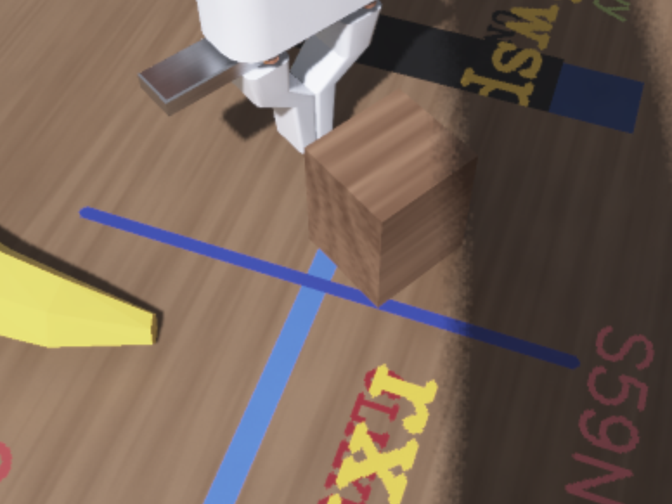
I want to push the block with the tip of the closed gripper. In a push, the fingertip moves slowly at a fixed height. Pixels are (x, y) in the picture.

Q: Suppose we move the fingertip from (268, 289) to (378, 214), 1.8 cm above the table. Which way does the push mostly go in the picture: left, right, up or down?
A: right

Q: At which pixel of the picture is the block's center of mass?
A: (388, 199)

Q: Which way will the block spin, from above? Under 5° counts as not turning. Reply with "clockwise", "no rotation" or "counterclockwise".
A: no rotation
